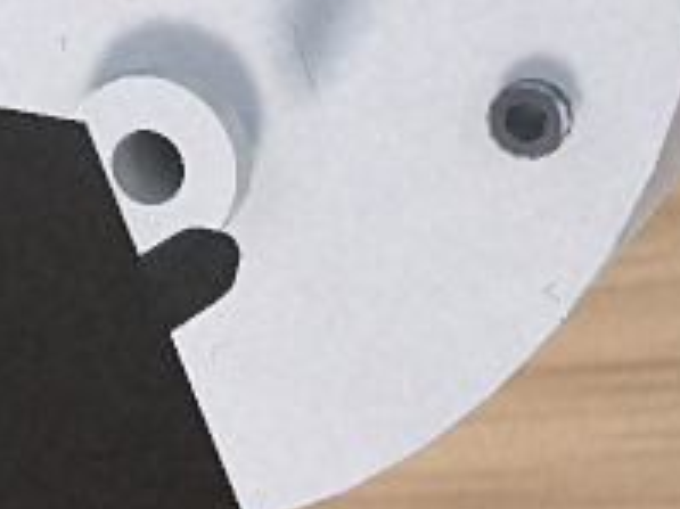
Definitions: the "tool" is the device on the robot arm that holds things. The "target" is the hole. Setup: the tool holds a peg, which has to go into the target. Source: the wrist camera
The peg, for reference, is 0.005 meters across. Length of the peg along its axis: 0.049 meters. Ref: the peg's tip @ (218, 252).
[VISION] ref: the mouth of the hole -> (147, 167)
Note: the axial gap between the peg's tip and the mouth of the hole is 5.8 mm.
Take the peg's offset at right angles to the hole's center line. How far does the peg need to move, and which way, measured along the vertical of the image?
3 mm toward the top

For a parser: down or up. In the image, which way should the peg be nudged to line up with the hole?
up

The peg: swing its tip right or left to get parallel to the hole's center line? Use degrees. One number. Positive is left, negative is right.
2

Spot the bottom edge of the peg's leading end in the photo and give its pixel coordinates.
(216, 274)

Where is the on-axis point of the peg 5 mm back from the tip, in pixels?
(186, 273)

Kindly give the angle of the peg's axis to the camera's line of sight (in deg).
28

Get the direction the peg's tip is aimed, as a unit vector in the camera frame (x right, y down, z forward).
[0.56, -0.26, 0.79]

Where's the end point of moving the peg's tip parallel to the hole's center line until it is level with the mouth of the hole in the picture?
(250, 229)
